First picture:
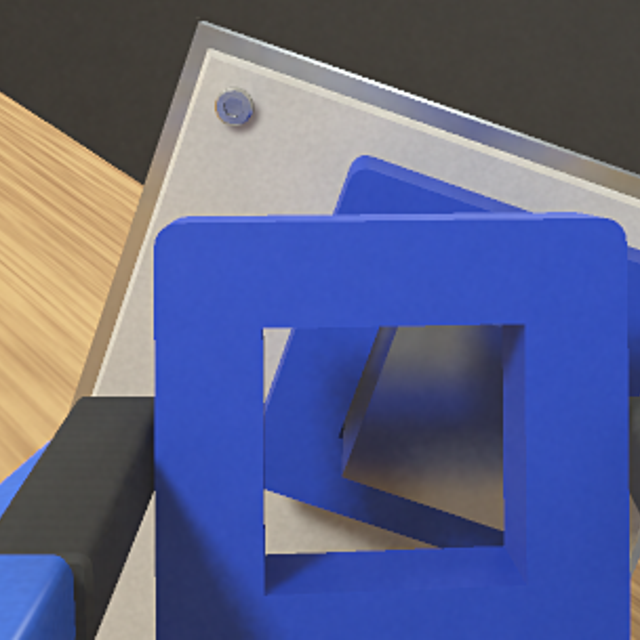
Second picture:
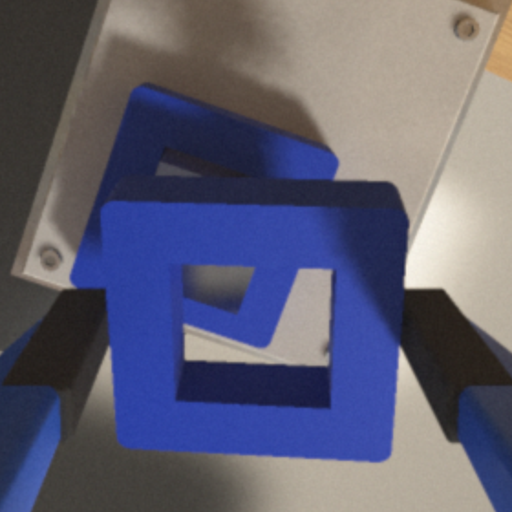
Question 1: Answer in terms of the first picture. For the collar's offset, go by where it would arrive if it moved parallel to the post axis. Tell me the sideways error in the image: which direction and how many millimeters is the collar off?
Left, 8.9 mm

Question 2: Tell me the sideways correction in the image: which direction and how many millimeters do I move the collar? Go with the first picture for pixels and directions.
Right, 8.9 mm

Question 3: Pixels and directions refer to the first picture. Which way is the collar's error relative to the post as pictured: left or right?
Left

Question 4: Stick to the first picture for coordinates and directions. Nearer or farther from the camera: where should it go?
farther

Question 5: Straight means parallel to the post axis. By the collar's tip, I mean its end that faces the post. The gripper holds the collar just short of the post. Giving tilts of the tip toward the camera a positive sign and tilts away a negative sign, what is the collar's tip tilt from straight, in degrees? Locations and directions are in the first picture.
-8.7°

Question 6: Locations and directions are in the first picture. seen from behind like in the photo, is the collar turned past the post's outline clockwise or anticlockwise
anticlockwise

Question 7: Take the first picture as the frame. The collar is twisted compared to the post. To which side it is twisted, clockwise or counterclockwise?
Counterclockwise

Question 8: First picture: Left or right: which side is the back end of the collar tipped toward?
Right
